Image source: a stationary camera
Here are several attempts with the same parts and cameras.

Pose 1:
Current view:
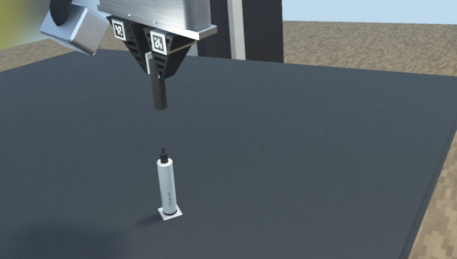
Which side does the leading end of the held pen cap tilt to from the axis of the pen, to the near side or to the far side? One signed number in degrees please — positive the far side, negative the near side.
0
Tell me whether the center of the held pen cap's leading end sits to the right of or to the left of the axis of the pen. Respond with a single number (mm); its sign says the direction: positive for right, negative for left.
+2
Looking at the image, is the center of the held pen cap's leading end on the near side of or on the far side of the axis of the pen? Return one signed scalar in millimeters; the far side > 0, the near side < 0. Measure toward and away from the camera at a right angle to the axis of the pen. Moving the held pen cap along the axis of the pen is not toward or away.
-1
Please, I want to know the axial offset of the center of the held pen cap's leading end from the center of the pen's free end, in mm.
44

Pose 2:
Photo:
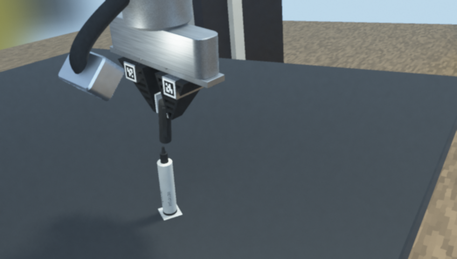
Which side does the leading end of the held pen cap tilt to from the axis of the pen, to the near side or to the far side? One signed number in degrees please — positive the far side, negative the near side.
+11
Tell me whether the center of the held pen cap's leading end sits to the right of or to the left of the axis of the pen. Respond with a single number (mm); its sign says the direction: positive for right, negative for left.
+3
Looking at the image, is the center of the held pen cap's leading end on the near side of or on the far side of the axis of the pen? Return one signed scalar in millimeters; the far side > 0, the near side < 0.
+6
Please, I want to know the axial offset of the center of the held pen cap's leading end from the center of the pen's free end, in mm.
4

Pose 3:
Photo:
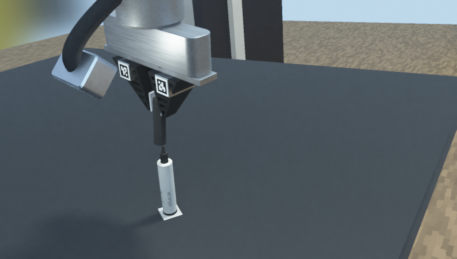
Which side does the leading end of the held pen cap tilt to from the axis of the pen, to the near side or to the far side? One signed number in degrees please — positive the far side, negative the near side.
-3
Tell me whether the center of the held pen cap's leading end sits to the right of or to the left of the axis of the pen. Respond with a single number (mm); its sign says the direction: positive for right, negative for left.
-2
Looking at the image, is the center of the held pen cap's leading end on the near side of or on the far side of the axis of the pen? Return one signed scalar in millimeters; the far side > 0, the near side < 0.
+1
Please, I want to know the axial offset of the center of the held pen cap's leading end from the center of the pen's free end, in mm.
5

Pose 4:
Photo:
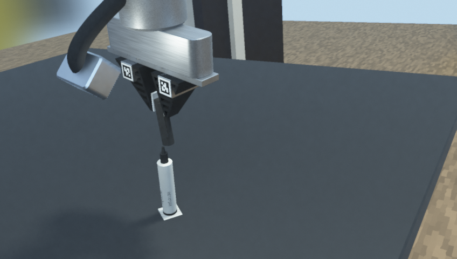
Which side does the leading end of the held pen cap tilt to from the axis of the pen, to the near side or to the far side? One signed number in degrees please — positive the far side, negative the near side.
-7
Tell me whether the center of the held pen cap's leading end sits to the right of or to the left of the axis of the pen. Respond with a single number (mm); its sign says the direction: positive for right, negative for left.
+6
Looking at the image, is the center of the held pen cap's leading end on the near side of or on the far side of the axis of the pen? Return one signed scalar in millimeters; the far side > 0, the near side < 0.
+4
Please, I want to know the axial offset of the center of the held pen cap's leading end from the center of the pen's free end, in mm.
1

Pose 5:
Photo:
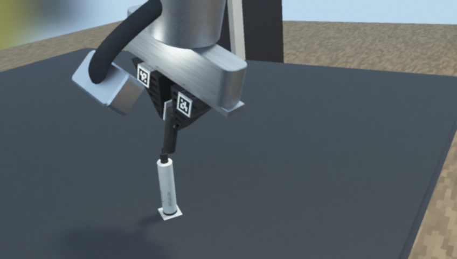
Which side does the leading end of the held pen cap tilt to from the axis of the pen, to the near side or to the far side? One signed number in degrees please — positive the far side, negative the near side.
+9
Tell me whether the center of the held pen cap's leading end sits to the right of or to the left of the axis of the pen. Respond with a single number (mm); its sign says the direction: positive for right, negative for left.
+6
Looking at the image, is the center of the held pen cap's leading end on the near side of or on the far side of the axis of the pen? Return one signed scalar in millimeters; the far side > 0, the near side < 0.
-12
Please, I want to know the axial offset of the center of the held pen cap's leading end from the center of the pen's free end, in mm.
3

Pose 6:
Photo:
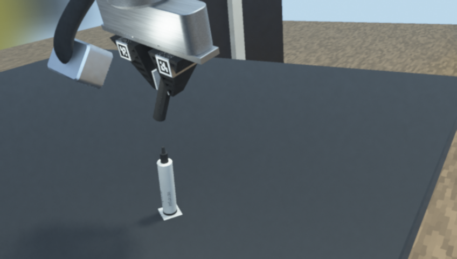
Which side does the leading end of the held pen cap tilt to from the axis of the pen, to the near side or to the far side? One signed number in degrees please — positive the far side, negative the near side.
+9
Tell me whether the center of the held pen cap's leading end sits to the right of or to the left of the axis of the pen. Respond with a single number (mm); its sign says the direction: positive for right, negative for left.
-1
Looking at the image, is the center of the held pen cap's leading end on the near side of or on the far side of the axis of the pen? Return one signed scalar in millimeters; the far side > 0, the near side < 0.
+3
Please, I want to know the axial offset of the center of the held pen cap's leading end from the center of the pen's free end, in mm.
31
